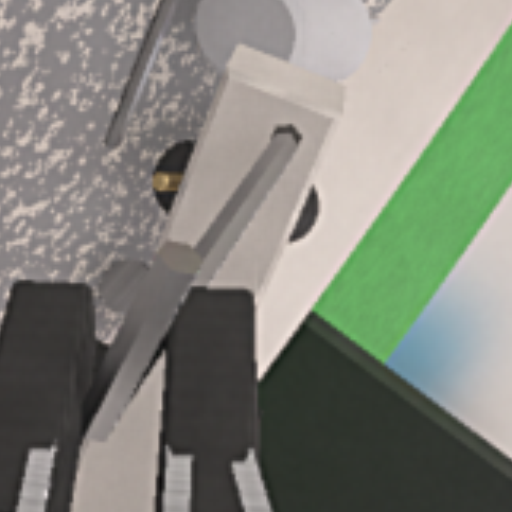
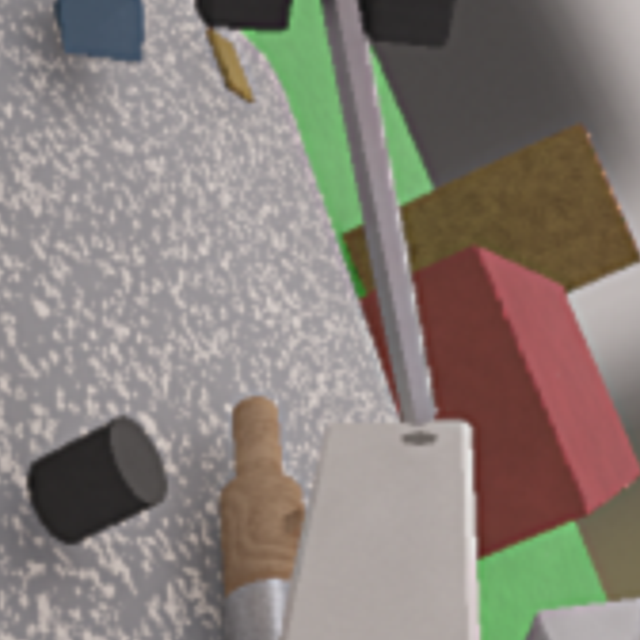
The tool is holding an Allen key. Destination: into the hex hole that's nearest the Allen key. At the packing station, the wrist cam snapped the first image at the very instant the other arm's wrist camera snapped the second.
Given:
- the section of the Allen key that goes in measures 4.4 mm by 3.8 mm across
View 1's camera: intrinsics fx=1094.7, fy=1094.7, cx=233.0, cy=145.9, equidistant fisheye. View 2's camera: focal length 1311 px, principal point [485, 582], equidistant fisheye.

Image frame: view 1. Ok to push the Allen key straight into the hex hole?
Not yet. Tilt the Allen key's back end 10 degrees right and 10 degrees towards the camera, pivoting on its tip. Roll it 6 degrees counterclockwise, as seen from its back end. Then guide it straight in.
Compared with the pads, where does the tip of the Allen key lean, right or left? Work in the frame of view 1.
right
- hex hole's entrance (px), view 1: [286, 139]
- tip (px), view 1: [284, 144]
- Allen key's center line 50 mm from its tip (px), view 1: [150, 340]
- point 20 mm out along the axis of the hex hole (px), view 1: [273, 187]
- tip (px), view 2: [419, 418]
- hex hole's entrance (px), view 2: [419, 438]
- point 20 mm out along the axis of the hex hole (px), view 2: [418, 279]
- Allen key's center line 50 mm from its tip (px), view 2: [343, 17]
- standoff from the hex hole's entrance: 2.6 mm
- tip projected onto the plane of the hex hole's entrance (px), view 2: [419, 438]
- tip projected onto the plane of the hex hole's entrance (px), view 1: [286, 139]
